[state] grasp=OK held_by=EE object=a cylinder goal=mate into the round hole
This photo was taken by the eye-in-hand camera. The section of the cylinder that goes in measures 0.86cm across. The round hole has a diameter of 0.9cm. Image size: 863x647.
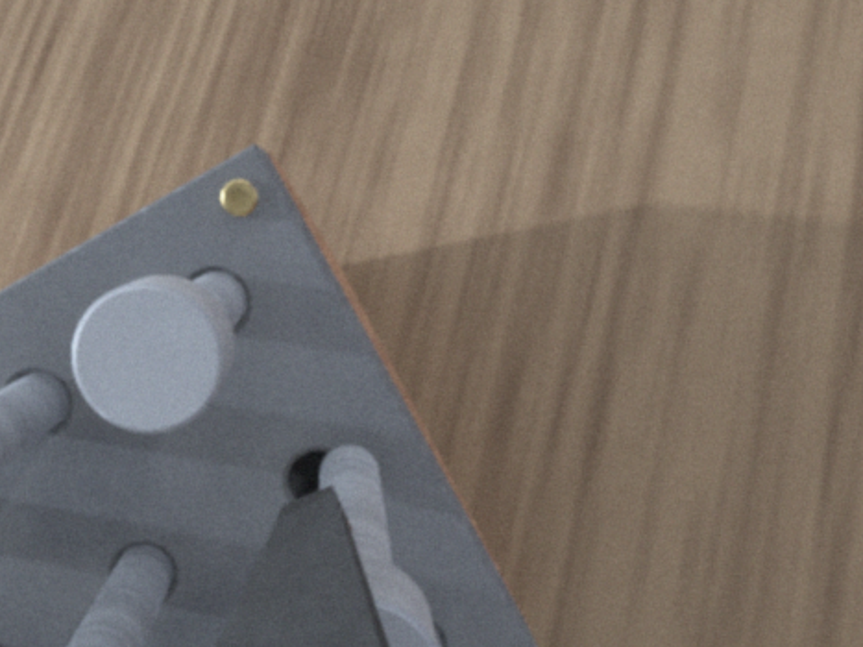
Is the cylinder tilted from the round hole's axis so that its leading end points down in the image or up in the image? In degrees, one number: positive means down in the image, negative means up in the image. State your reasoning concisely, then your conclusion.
Leading end at [349, 471]
20 mm back along its center line: [351, 510]
If it were straight, that would be at [351, 510]
The difference has a component of 0.0 px up in the image
At about 7.46 px/mm, that's 0.0 / 7.46 = 0.0 mm
Its rear end leans asin(0.0 / 20) = 0° that way
So: 0

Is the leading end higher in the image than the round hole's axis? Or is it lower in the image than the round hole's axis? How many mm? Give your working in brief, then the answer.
Leading end at [349, 471], round hole at [317, 481]
Gap along the axis ≈ 1.8 mm
Pushed straight in, it lands at [349, 468]
Its miss has a component of 12.6 px up in the image
Scale that way ≈ 6.49 px/mm
Offset = 12.6 / 6.49 = 1.9 mm
So: higher, 1.9 mm
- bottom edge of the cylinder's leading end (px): [349, 494]
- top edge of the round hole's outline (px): [317, 451]
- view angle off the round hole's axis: 15 deg
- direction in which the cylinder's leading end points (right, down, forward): [0.00, -0.20, 0.98]
